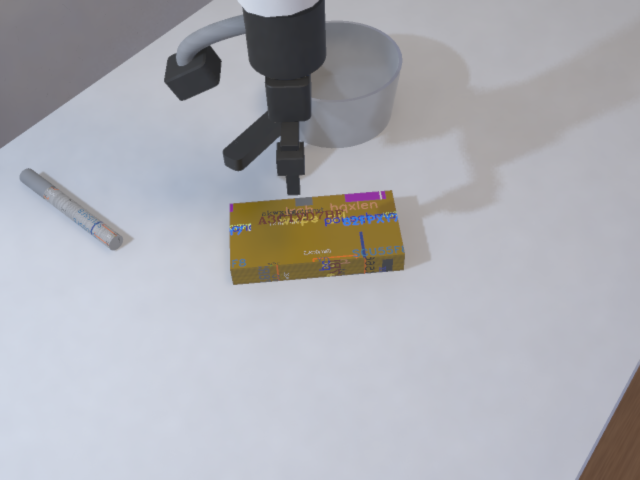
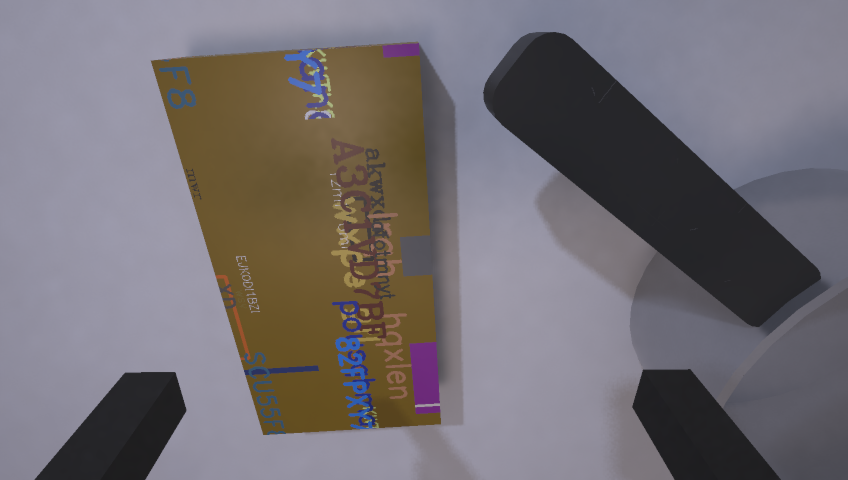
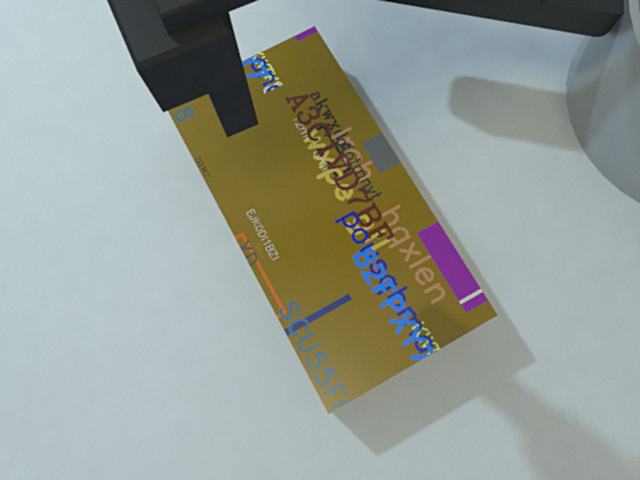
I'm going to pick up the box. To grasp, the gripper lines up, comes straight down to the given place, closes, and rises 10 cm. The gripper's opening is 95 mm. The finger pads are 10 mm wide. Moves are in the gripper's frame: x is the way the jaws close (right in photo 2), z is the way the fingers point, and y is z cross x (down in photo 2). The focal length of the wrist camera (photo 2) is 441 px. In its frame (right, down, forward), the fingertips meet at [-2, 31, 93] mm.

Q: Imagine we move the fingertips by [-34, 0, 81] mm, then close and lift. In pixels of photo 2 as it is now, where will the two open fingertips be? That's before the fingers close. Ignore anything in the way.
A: [194, 229] and [448, 230]

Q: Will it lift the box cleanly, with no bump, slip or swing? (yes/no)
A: yes

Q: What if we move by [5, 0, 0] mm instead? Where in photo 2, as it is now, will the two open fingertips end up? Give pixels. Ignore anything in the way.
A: [210, 386] and [659, 383]

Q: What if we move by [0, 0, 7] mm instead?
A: [198, 365] and [621, 363]

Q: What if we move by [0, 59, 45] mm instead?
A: [279, 422] and [543, 420]

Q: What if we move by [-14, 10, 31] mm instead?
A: [192, 332] and [529, 331]
